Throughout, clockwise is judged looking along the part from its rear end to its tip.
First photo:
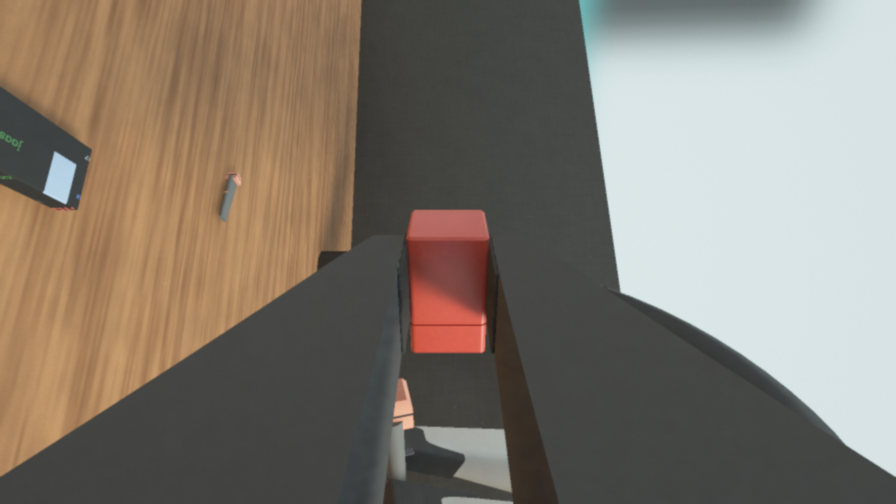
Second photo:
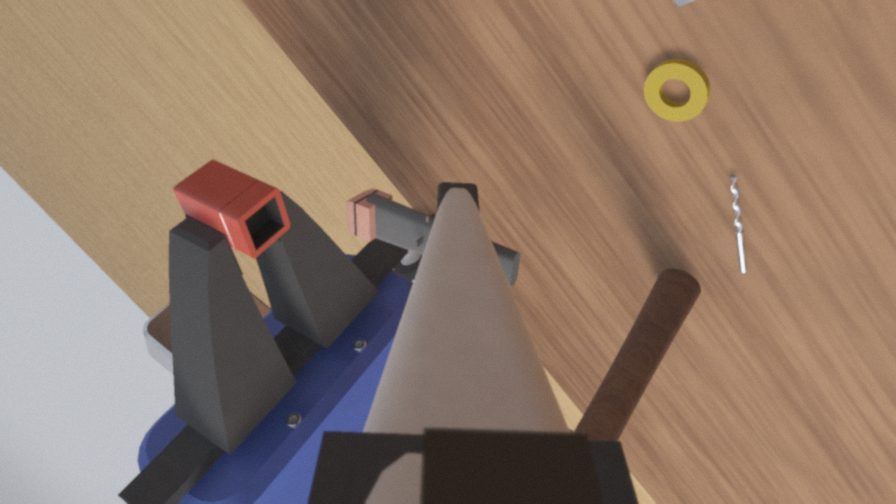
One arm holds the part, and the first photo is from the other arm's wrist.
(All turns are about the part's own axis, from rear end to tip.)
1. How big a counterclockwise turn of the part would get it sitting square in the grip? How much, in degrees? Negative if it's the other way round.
0
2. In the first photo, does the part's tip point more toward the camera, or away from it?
Toward
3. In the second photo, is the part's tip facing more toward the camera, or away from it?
Away
